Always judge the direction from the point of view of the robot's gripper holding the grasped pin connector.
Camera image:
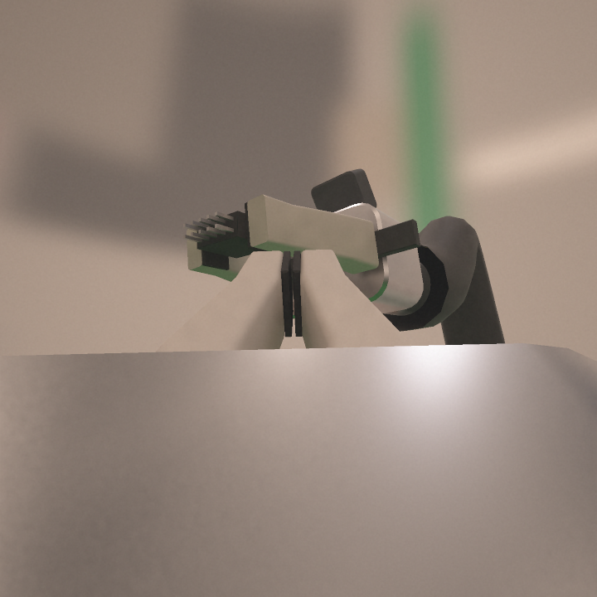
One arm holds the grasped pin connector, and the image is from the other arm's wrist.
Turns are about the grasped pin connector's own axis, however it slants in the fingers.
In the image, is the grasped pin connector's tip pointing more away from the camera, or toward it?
Toward
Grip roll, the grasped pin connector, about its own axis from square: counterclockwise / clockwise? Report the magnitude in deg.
4° counterclockwise
